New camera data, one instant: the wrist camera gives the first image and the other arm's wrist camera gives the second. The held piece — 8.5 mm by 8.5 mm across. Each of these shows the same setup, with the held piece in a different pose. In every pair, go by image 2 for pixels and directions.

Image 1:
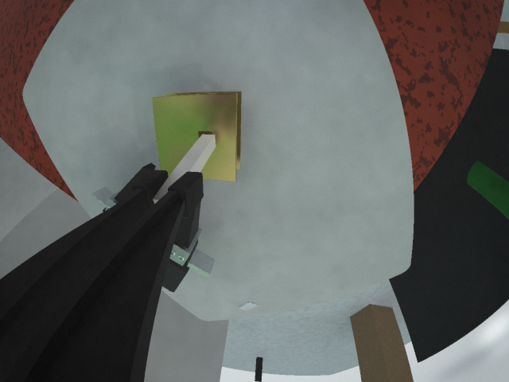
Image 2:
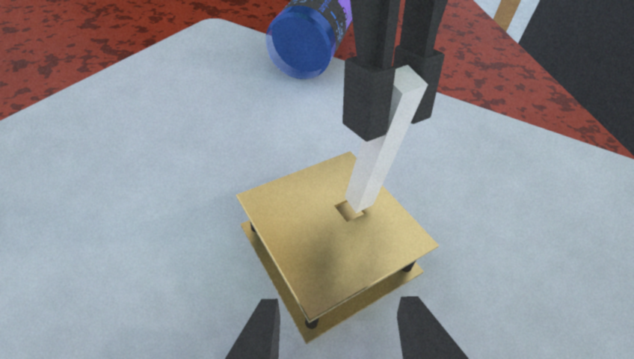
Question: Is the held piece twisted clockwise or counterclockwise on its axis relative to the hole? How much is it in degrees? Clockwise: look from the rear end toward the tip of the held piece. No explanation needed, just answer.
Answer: 0°

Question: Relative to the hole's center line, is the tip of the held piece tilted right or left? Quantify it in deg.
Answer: left, 4°

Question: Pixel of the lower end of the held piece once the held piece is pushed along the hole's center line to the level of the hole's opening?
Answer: [357, 206]

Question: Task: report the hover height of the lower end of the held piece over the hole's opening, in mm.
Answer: 3.6 mm

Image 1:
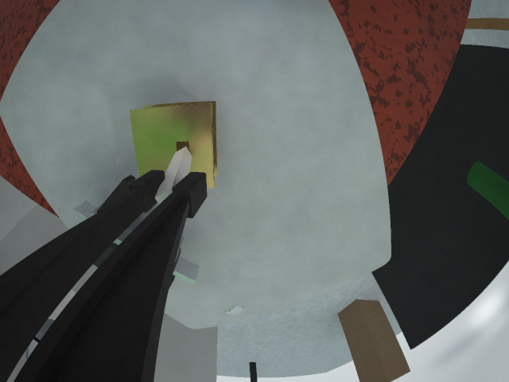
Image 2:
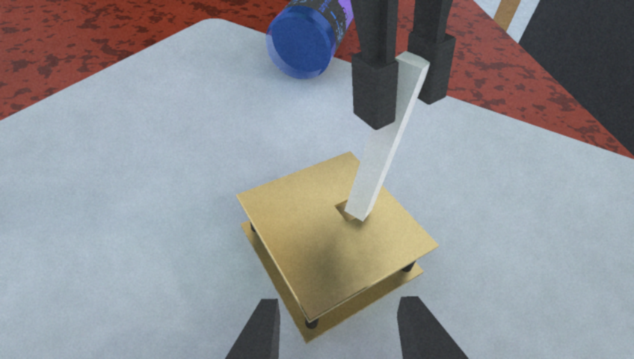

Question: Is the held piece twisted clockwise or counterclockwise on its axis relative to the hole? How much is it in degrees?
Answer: counterclockwise, 25°

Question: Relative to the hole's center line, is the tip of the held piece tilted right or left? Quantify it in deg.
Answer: left, 5°

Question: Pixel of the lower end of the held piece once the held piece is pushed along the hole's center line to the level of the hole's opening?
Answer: [357, 214]

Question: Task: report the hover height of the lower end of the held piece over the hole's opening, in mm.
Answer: 2.7 mm

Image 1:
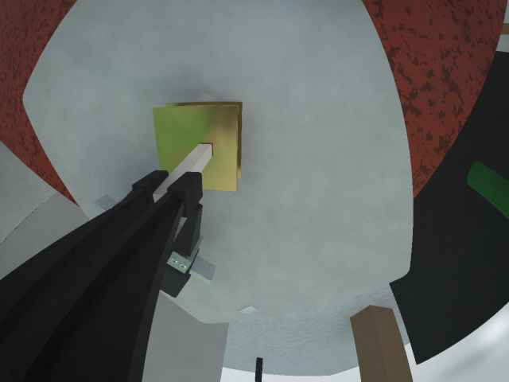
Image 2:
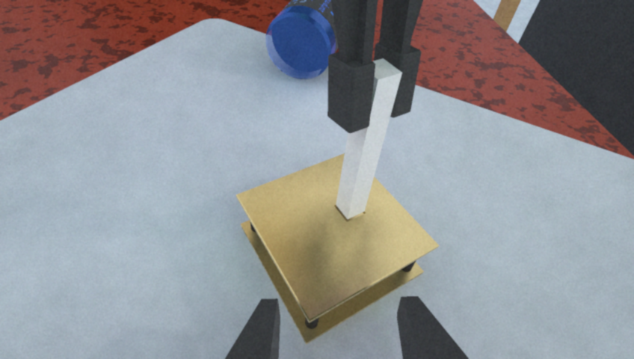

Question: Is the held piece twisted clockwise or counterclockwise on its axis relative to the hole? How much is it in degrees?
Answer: 0°

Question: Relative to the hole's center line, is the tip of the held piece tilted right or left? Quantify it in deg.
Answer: 0°

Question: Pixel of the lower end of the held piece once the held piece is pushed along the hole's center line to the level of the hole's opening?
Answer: [349, 209]

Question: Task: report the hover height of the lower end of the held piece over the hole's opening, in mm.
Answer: 0.9 mm
